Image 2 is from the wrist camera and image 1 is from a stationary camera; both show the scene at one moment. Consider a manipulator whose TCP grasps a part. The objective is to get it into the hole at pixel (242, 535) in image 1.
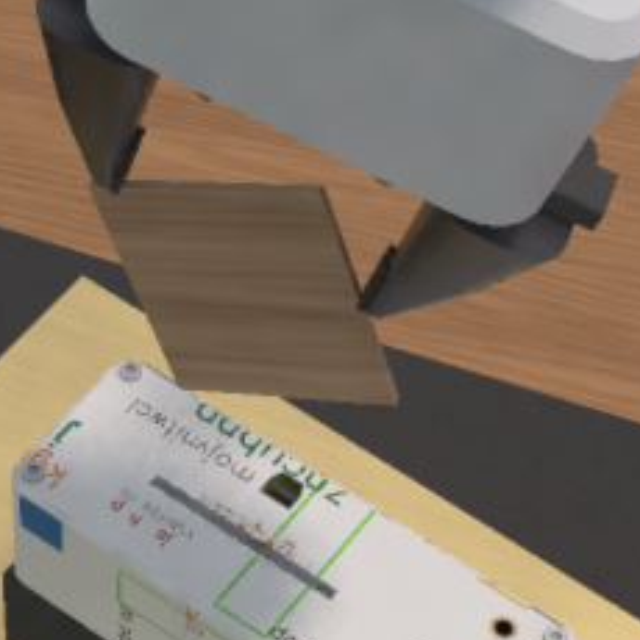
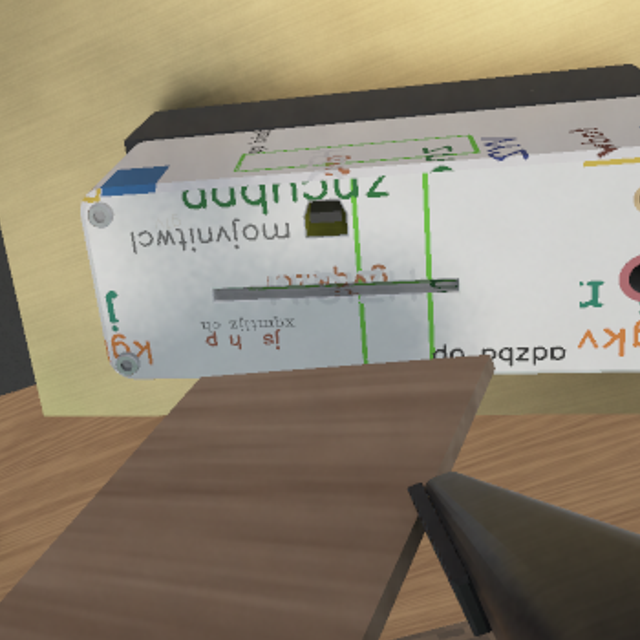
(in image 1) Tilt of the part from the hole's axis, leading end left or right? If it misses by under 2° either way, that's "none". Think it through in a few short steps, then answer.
Leading end at x=287, y=393
50 mm back along its center line: x=218, y=225
If it were straight, that would be at x=306, y=243
The difference has a component of 89.7 px left
At about 5.13 px/mm, that's 89.7 / 5.13 = 17.5 mm
Its tail end leans asin(17.5 / 50) = 20° that way, so its leading end points right
Final answer: right
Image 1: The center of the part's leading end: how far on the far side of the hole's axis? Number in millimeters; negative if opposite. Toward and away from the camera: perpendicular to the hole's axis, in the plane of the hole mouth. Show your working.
Image 1: leading end at x=287, y=393, hole at x=242, y=535
Image 2: leading end at x=329, y=372, hole at x=331, y=290
Let g be the gap along the axis, d the offset away from image 1's camera, and s the offset to the right in image 1
s ≈ 6.0 mm
In image 1 it looks 31.0 mm out along the axis: 0.54 g + 0.84 d - 0.01 s = 31.0
In image 2 it looks 12.6 mm out along the axis: 0.42 g - 0.7 d - 0.57 s = 12.6
Solving: g = 48.2 mm, d = 6.0 mm
Final answer: +6.0
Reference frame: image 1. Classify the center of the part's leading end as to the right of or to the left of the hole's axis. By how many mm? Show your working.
Leading end at x=287, y=393, hole at x=242, y=535
Gap along the axis ≈ 48.2 mm
Pushed straight in, it lands at x=271, y=516
Its miss has a component of 26.3 px right
Scale that way ≈ 4.39 px/mm
Offset = 26.3 / 4.39 = 6.0 mm
Final answer: right, 6.0 mm
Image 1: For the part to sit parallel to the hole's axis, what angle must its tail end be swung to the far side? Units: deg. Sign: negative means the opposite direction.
-6
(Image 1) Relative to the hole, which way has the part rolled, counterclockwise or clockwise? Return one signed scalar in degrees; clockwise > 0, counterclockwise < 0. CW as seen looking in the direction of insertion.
-17
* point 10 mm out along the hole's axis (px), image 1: x=244, y=512
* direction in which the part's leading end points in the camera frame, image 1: [0.32, 0.61, 0.72]
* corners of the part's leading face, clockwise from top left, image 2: x=201, y=376, x=490, y=353, x=495, y=367, x=206, y=387
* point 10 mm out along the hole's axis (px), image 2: x=329, y=311
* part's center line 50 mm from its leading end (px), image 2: x=152, y=628
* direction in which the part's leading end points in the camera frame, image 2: [0.53, -0.44, 0.73]
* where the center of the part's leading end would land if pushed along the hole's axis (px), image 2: x=339, y=254
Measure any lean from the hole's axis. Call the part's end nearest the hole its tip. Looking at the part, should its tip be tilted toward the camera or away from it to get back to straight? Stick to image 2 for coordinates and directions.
away
